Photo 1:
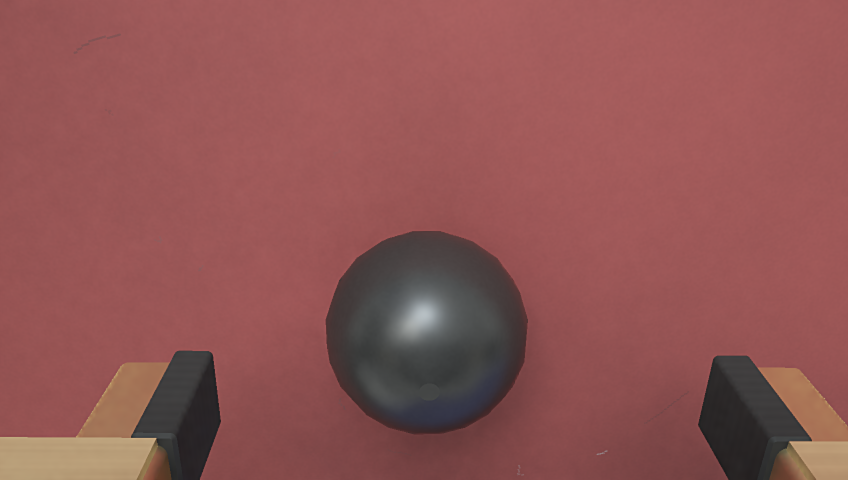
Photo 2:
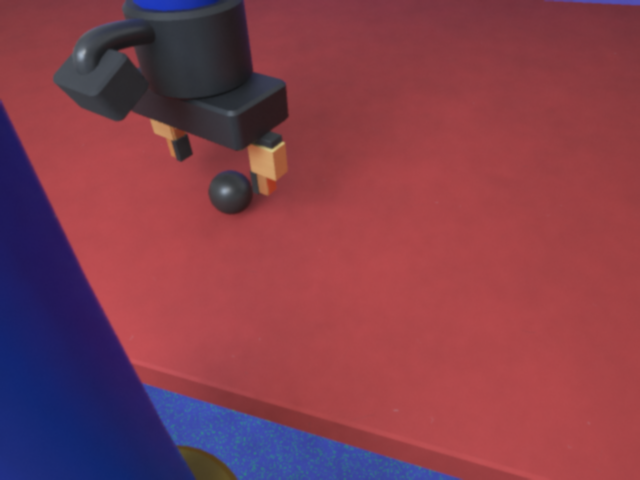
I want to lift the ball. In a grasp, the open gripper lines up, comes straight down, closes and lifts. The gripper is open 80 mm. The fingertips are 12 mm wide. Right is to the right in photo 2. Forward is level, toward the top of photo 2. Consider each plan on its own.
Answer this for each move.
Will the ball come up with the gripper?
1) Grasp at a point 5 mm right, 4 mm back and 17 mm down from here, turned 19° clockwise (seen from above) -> Yes
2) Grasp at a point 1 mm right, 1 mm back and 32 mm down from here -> Yes
